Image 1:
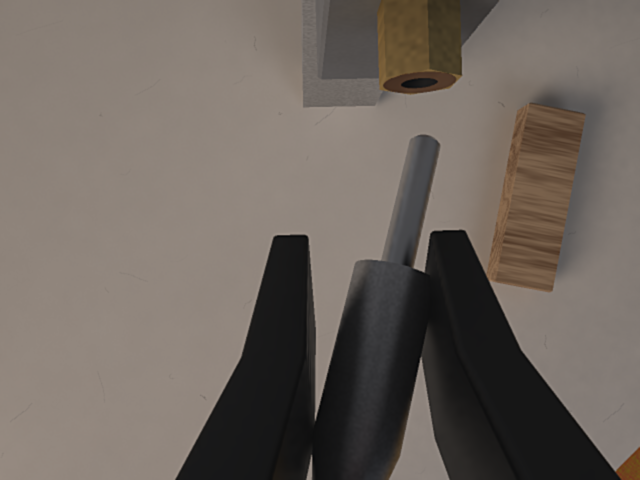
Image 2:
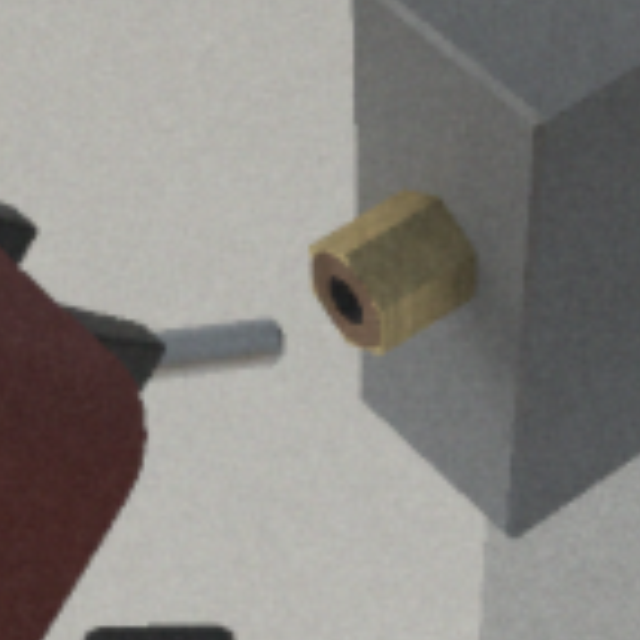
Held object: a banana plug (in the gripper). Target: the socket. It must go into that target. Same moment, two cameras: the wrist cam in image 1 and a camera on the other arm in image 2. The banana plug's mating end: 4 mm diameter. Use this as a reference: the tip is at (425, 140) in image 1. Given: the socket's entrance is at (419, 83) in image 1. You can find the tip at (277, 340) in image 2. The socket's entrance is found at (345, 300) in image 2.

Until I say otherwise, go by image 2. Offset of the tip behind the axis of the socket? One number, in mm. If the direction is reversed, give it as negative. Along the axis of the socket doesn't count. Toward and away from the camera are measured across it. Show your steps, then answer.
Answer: Image 2: tip at (277, 340), socket at (345, 300)
Image 1: tip at (425, 140), socket at (419, 83)
Let g be the gap along the axis, d the offset away from image 2's camera, and s the offset downward in image 2
s ≈ -0.1 mm
In image 2 it looks 6.5 mm out along the axis: 0.91 g + 0.41 d = 6.5
In image 1 it looks 0.6 mm across the axis (right is positive): -0.75 d + 0.66 s = 0.6
Solving: g = 7.5 mm, d = -0.9 mm
=> -0.9
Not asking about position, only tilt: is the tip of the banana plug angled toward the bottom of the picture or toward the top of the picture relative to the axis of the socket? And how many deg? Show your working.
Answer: Tip at (277, 340)
10 mm back along its center line: (164, 354)
If it were straight, that would be at (180, 399)
The difference has a component of 47.0 px toward the top of the picture
At about 12.45 px/mm, that's 47.0 / 12.45 = 3.8 mm
Its back end leans asin(3.8 / 10) = 22° that way, so its tip points toward the bottom of the picture
=> 22° down
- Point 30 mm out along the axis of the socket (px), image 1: (425, 314)
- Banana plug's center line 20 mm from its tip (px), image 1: (391, 289)
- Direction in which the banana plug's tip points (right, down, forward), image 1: [0.26, -0.93, 0.25]
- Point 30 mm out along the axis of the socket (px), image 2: (52, 480)
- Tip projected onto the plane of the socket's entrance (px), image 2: (349, 296)
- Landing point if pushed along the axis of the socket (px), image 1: (424, 80)
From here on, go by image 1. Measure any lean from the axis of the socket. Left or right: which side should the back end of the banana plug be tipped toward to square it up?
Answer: Right
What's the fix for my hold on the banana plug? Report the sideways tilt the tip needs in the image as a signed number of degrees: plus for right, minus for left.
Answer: -13°
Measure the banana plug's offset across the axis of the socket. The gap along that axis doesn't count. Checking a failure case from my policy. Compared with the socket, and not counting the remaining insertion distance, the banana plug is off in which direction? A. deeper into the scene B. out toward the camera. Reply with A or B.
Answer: B
